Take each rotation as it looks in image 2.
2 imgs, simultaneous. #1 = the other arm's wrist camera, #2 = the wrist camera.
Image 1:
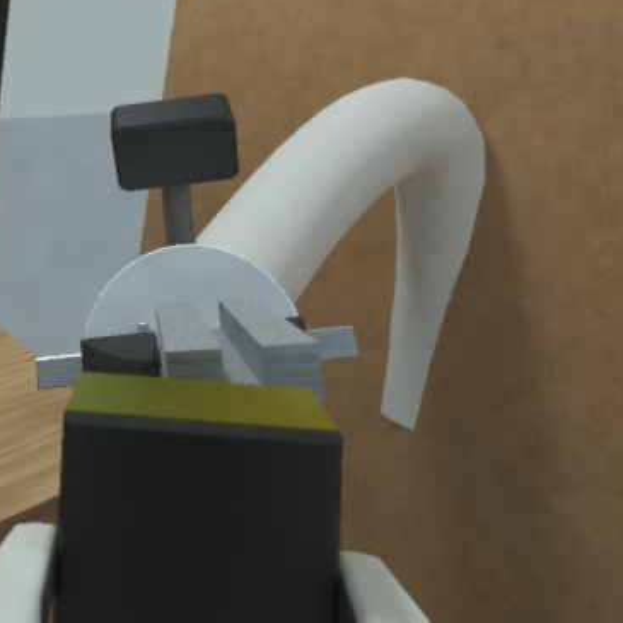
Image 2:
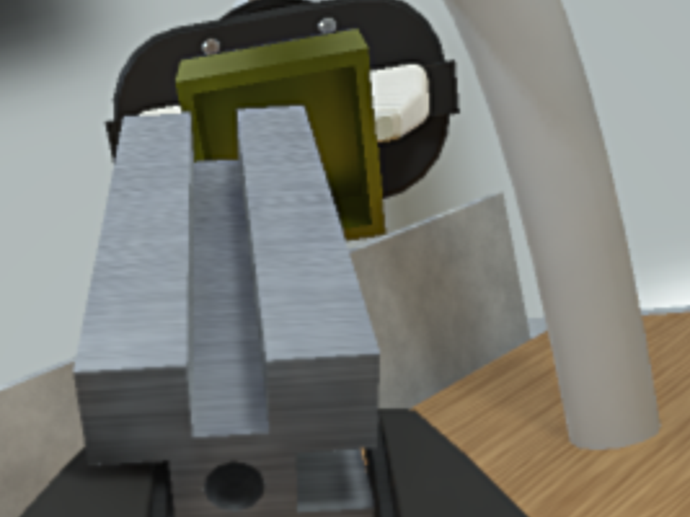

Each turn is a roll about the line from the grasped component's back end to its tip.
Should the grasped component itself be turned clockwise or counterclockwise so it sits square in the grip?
Clockwise
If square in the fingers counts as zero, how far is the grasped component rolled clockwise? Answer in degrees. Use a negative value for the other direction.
-3
